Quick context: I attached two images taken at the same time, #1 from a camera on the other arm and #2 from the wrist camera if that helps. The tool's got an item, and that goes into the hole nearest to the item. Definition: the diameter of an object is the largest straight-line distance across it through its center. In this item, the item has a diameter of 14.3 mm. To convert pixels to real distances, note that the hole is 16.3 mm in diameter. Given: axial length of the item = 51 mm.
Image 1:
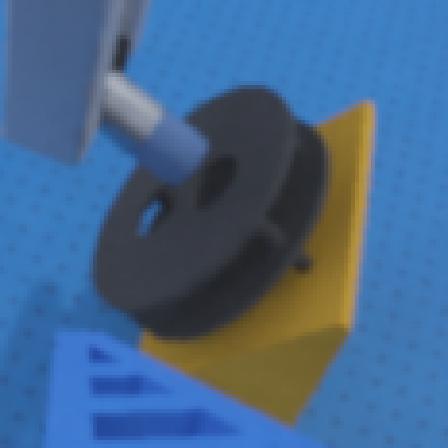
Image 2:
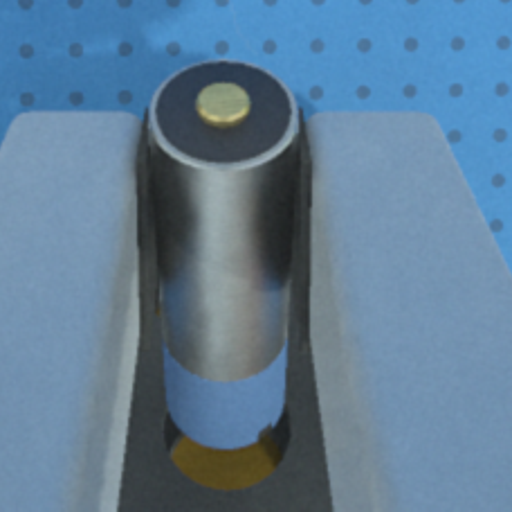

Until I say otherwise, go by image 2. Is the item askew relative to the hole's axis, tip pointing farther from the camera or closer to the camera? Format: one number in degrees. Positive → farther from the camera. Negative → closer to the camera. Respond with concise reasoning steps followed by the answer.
If it were straight, the item would be seen about 25° from end-on
It's seen about 30° from end-on
Its tail end leans 30 - 25 = 5° farther from the camera, so its tip points closer to the camera
So: -5
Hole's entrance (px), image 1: (212, 182)
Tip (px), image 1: (188, 162)
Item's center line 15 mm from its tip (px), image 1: (141, 127)
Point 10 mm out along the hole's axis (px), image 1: (184, 159)
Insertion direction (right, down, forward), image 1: [0.73, 0.59, 0.34]
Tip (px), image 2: (225, 394)
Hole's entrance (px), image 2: (226, 424)
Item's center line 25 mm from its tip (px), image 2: (224, 269)
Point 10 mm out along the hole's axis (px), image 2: (226, 388)
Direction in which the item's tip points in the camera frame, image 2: [0.03, 0.76, 0.65]
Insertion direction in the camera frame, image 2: [0.03, 0.70, 0.71]
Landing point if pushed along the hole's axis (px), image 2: (225, 426)
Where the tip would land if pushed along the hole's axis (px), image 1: (212, 182)
